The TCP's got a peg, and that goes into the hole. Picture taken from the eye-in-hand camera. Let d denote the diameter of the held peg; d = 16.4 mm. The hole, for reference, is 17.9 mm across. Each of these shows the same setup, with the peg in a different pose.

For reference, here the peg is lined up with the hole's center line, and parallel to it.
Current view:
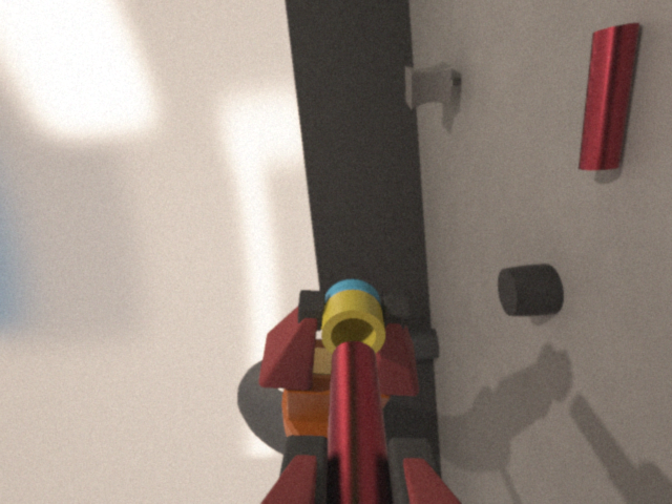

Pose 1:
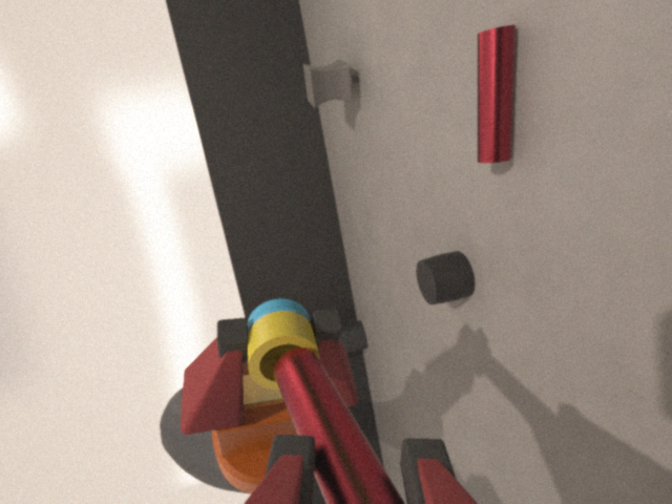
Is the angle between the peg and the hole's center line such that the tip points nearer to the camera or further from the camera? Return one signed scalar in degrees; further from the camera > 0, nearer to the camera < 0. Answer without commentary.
0

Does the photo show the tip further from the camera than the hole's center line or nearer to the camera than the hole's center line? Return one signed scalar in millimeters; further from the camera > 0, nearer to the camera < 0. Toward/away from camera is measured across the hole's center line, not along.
0.7
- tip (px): [295, 366]
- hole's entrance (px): [284, 363]
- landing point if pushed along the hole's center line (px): [295, 362]
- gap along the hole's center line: 1.8 mm

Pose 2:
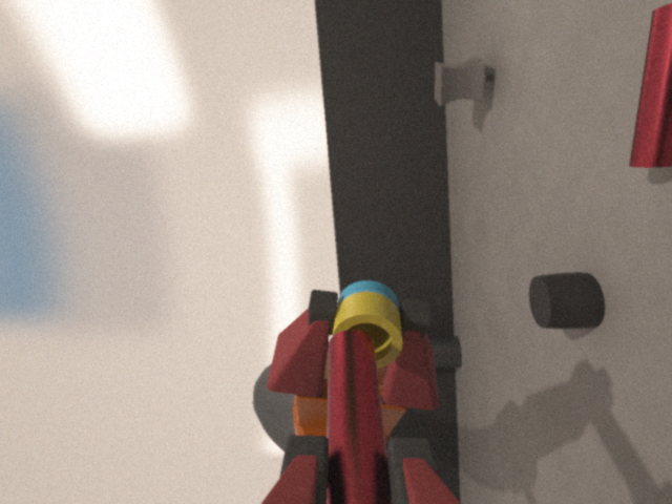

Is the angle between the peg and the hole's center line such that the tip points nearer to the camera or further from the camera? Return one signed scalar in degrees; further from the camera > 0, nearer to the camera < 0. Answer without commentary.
-9

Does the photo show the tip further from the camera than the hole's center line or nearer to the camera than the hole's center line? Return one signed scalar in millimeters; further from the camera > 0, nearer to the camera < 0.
0.0
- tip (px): [351, 345]
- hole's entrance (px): [366, 343]
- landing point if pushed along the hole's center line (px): [351, 341]
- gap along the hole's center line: 1.7 mm

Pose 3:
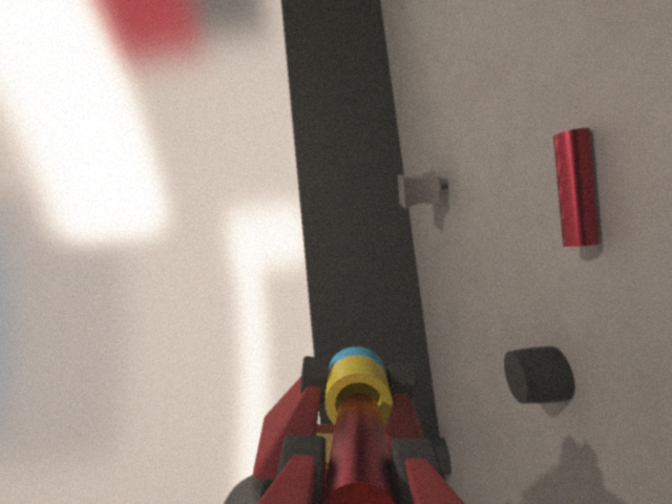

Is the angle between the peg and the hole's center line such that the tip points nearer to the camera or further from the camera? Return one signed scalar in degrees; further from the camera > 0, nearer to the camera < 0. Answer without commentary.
16

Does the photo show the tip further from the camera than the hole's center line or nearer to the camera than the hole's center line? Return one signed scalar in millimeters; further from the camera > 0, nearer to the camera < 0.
2.3
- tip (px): [359, 415]
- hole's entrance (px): [358, 404]
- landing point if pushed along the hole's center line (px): [358, 409]
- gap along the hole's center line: 3.7 mm

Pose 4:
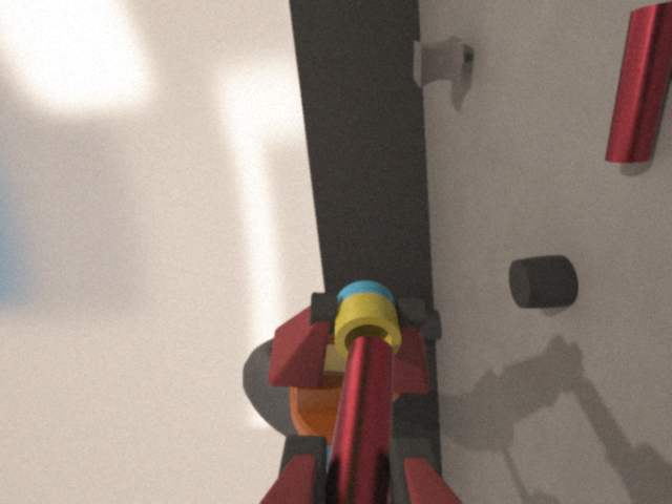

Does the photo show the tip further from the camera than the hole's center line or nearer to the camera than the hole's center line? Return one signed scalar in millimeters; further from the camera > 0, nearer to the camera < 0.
-1.9
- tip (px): [371, 352]
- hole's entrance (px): [367, 342]
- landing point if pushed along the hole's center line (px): [370, 338]
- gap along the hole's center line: 7.2 mm

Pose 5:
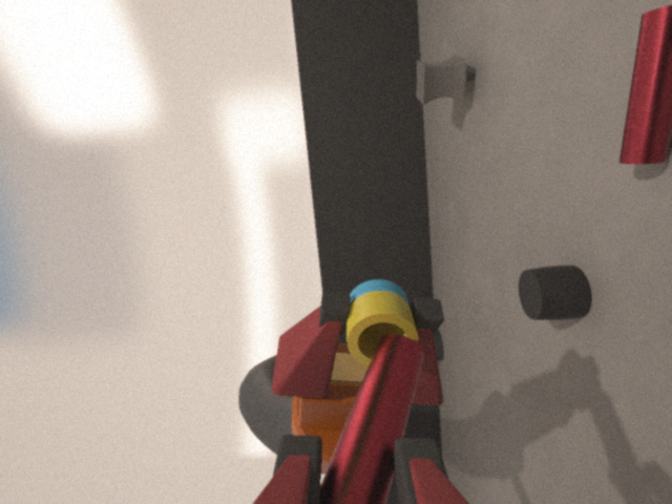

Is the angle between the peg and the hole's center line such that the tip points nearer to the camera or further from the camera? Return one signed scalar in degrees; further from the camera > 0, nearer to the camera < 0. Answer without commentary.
-5

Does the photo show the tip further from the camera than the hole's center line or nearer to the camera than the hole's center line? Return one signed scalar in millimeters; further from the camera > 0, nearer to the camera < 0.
1.7
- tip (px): [400, 350]
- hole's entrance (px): [382, 342]
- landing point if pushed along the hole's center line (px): [398, 343]
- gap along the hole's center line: 3.6 mm

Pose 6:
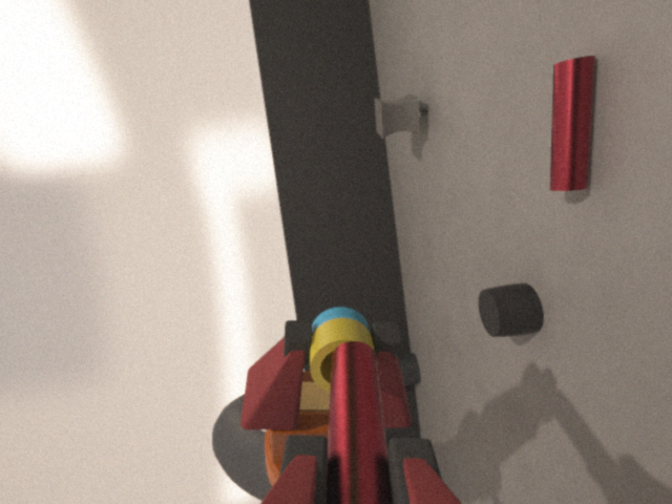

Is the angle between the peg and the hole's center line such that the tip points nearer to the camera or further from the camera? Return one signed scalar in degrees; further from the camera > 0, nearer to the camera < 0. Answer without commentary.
-4

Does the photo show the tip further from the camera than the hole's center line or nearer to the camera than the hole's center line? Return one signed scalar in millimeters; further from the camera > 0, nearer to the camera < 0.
-5.0
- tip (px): [353, 358]
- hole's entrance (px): [344, 367]
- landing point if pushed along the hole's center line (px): [353, 355]
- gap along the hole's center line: 1.6 mm

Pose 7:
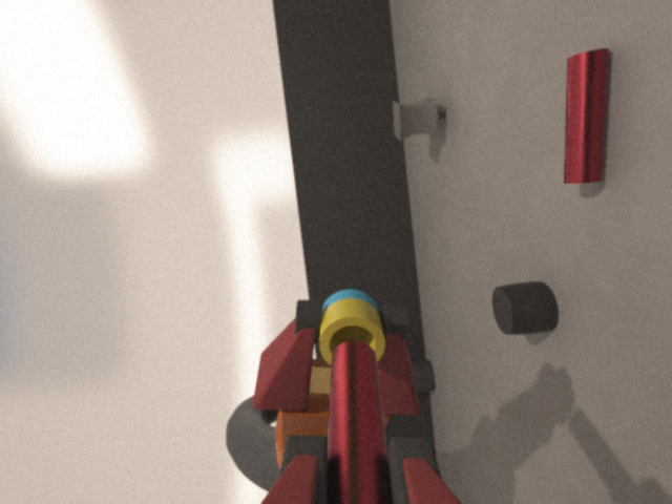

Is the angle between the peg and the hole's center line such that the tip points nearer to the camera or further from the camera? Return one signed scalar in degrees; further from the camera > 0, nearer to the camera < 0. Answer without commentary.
-6

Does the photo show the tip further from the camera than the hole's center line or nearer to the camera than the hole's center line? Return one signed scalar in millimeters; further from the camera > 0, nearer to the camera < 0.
-0.1
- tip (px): [353, 358]
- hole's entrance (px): [352, 345]
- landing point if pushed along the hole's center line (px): [352, 345]
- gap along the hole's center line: 8.1 mm
